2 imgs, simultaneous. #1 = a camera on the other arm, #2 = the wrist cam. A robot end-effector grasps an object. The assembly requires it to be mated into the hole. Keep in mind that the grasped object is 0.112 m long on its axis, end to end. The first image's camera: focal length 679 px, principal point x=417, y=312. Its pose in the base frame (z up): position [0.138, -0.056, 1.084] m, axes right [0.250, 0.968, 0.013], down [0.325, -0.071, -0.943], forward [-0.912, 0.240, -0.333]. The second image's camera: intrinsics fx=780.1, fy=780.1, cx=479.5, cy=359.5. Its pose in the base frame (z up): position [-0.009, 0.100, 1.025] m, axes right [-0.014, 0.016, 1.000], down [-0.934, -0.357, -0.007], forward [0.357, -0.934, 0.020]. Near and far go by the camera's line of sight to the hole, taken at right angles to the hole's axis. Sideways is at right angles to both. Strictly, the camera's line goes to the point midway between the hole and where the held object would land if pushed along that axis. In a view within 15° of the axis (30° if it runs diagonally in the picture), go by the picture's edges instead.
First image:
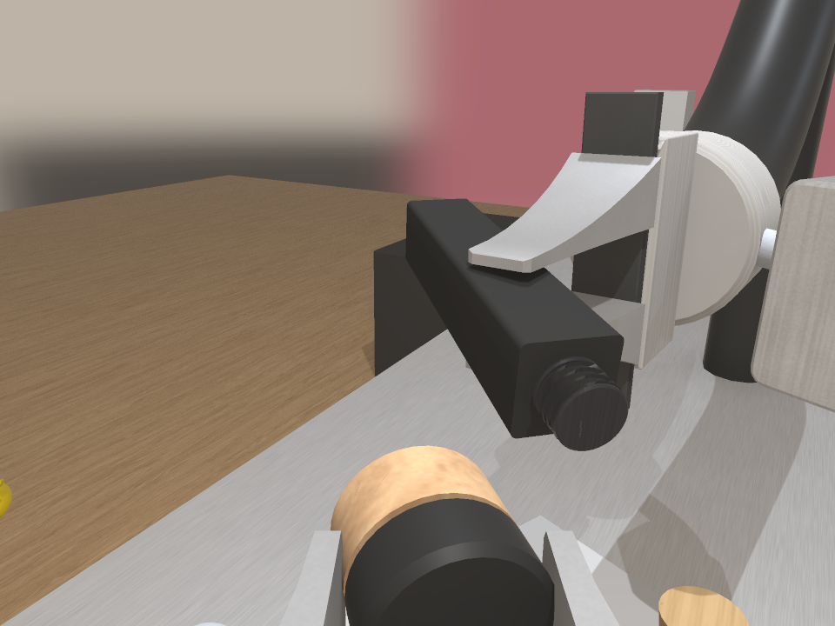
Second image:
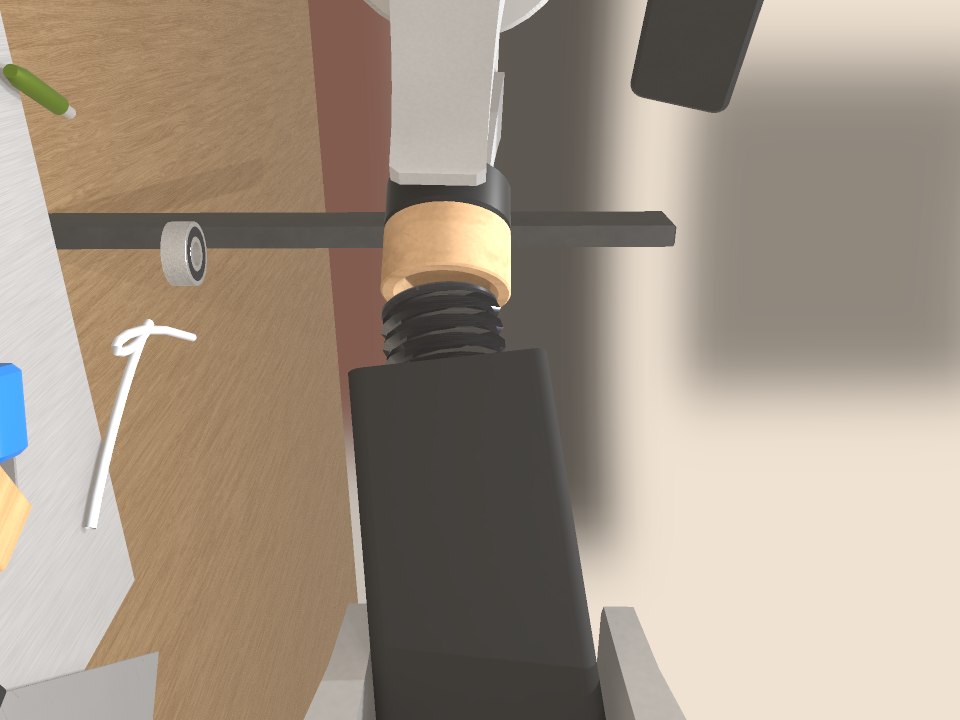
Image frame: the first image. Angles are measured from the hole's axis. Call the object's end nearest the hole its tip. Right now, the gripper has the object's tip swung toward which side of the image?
Left

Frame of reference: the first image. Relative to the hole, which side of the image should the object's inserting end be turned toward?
Right

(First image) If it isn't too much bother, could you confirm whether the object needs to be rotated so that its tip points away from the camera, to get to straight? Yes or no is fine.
No

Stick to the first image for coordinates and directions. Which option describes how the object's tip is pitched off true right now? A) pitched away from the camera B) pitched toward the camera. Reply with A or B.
A

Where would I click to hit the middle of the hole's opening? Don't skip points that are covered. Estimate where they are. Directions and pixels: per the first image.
x=413, y=519

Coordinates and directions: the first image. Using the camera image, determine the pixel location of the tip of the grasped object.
x=593, y=419

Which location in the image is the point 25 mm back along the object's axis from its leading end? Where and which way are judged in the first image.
x=541, y=356

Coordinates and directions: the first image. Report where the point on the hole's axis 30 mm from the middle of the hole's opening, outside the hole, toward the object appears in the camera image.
x=374, y=427

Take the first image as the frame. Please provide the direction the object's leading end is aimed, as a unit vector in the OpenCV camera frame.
[0.24, 0.43, -0.87]

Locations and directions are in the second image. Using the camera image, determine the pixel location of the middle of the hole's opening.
x=445, y=294

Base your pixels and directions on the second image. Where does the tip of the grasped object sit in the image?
x=439, y=306

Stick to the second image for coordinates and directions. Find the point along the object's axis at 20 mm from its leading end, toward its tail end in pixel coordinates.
x=457, y=454

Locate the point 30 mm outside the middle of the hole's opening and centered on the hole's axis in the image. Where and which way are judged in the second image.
x=441, y=447

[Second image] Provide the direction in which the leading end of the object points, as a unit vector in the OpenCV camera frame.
[-0.13, -0.93, 0.36]

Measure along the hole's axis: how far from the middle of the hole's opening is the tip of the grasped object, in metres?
0.0216 m

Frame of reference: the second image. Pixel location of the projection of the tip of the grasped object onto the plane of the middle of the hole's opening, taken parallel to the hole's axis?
x=443, y=168

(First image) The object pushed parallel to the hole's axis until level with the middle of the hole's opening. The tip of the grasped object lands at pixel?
x=658, y=479

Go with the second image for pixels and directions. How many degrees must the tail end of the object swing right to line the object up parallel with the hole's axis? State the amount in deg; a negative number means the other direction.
-8

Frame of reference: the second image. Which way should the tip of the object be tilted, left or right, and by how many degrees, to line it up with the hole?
Right, 8 degrees
